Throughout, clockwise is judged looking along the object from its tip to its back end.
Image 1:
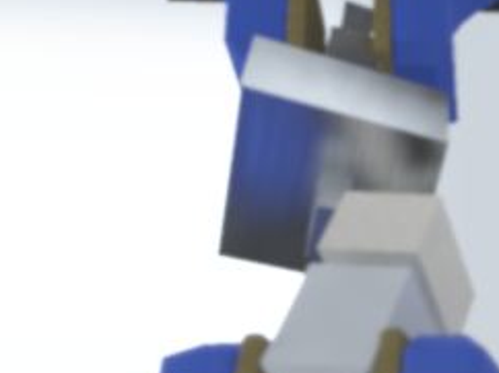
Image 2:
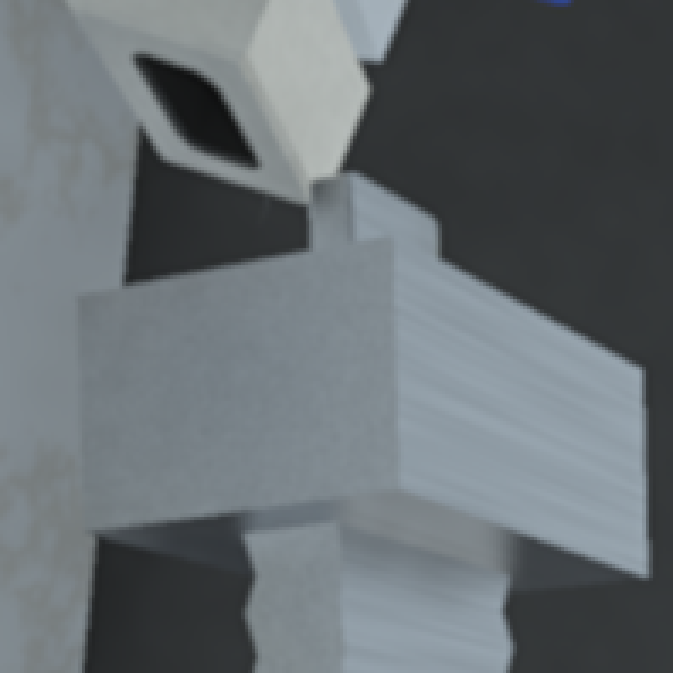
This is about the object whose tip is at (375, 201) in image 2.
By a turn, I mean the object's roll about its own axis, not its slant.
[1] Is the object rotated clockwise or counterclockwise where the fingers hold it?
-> Clockwise
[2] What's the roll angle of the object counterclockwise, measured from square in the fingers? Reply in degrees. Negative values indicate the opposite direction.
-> -18
